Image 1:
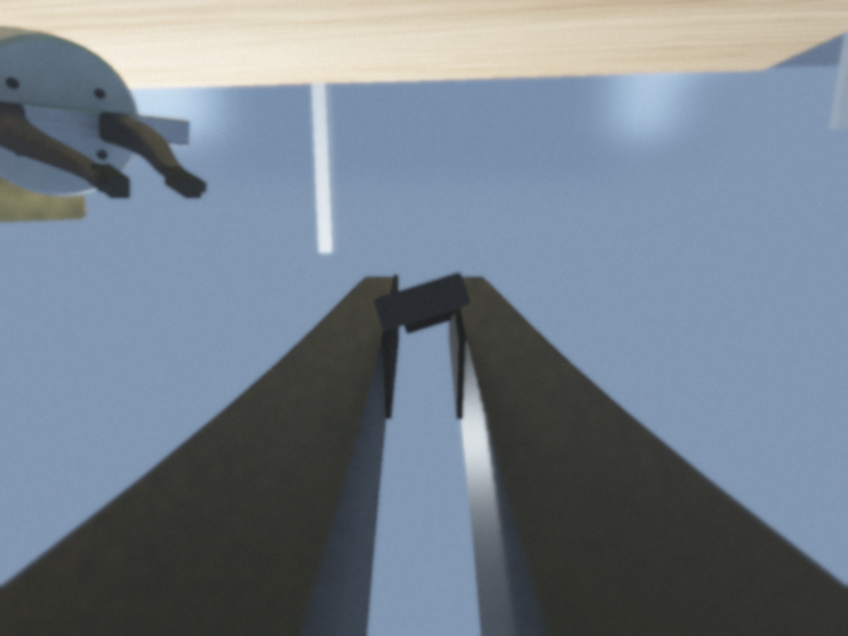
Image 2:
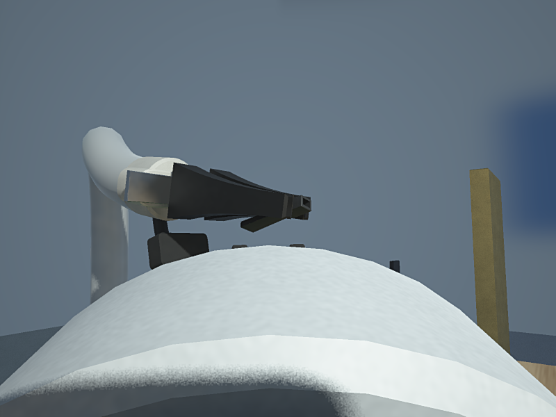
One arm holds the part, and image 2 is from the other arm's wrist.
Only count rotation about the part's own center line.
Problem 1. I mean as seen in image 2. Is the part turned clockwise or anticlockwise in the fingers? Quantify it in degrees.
18° clockwise
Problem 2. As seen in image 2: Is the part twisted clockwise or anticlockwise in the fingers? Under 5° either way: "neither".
clockwise
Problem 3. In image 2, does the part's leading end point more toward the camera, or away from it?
toward
